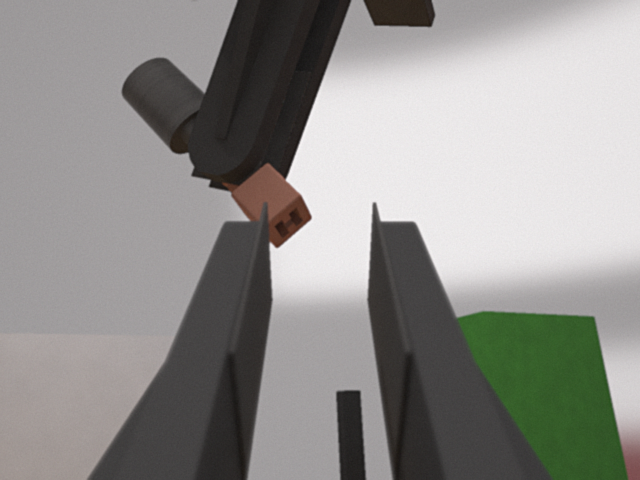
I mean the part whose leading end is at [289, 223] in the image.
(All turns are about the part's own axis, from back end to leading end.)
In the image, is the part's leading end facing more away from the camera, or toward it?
Toward

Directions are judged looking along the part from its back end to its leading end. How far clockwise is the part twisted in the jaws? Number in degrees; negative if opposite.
-13

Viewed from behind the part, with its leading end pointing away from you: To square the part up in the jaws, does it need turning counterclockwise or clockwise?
Clockwise

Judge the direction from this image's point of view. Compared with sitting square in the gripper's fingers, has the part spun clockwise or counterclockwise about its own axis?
Clockwise

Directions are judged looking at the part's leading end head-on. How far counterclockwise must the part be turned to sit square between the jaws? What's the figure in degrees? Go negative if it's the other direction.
+13
